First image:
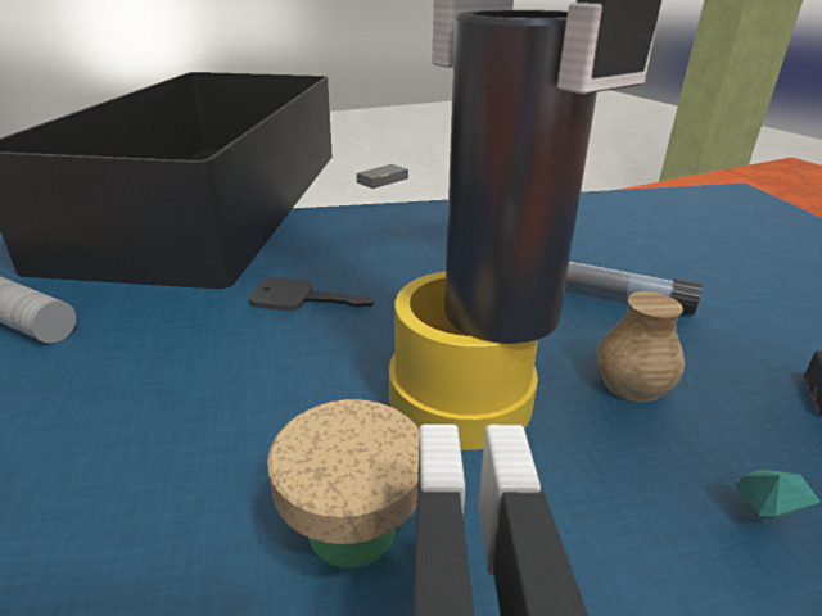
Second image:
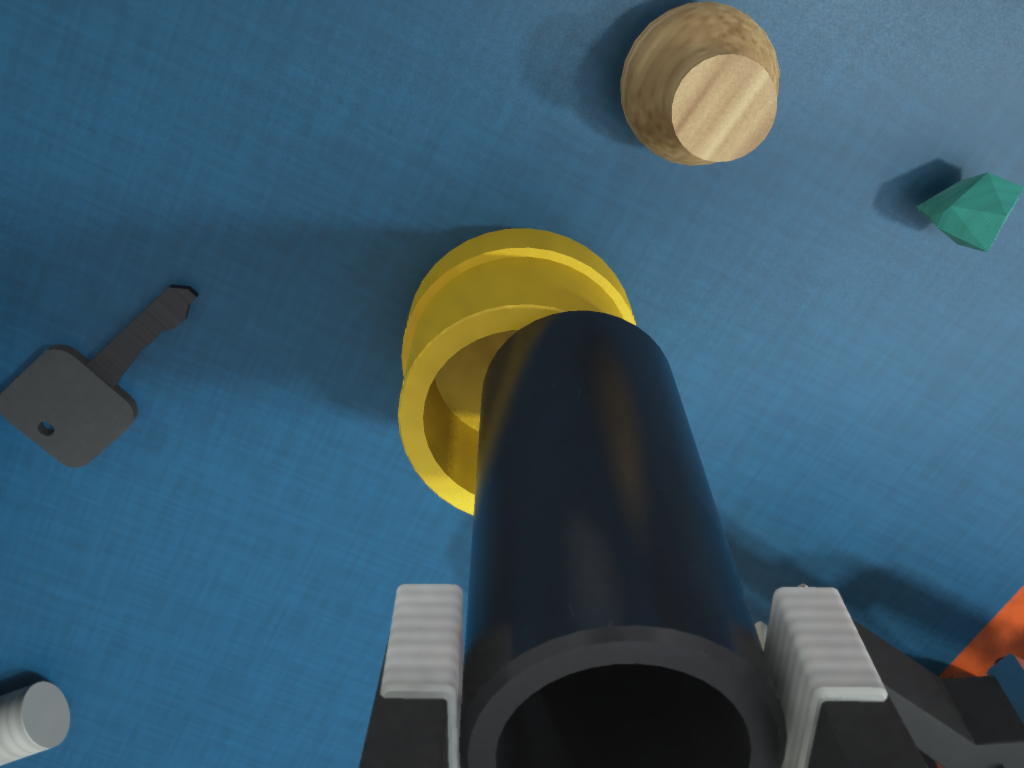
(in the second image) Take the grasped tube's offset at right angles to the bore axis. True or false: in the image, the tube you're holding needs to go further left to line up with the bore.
True

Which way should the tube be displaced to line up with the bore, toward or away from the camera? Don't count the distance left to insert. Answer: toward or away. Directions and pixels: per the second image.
away

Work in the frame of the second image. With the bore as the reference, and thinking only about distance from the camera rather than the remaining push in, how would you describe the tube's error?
Closer to the camera than the target
